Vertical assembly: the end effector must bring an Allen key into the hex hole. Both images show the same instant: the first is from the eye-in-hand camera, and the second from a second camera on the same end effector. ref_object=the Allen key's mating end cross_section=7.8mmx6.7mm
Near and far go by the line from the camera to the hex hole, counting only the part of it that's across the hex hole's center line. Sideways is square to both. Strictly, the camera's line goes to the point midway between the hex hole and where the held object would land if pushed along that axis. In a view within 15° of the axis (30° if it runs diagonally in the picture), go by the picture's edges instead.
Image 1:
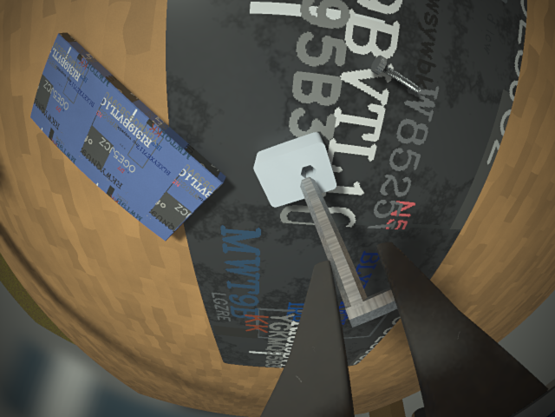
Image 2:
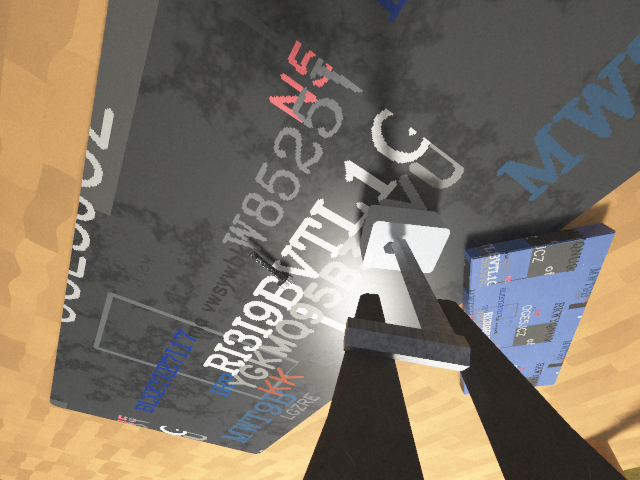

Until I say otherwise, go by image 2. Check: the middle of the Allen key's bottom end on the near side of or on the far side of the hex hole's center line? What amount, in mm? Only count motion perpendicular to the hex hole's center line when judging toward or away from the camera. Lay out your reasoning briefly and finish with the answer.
Image 2: tip at (399, 245), hex hole at (391, 247)
Image 1: tip at (307, 182), hex hole at (308, 172)
Let g be the gap along the axis, d the offset away from image 2's camera, and s the offset to the right in image 2
s ≈ 3.8 mm
In image 2 it looks -0.1 mm out along the axis: 0.62 g + 0.79 d - 0.02 s = -0.1
In image 1 it looks 4.8 mm out along the axis: 0.46 g - 0.69 d + 0.56 s = 4.8
Solving: g = 2.6 mm, d = -2.1 mm
Answer: Near side, 2.1 mm
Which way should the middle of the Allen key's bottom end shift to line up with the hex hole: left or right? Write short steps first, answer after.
Tip at (399, 245), hex hole at (391, 247)
Gap along the axis ≈ 2.6 mm
Pushed straight in, it lands at (398, 241)
Its miss has a component of 8.4 px right
Scale that way ≈ 2.21 px/mm
Offset = 8.4 / 2.21 = 3.8 mm
Answer: Left
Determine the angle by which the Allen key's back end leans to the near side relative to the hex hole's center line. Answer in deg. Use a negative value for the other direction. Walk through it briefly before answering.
If it were straight, the Allen key would be seen about 38° from end-on
It's seen about 23° from end-on
Its back end leans 38 - 23 = 15° to the near side, so its tip points to the far side
Answer: +15
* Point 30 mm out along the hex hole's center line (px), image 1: (315, 208)
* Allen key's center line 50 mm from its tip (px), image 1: (344, 271)
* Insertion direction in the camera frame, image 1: [0.01, -0.56, 0.83]
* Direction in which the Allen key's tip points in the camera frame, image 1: [-0.19, -0.67, 0.72]
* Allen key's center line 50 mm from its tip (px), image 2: (427, 309)
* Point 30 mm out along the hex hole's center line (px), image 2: (407, 294)
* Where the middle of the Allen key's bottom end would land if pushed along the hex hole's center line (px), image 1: (306, 180)
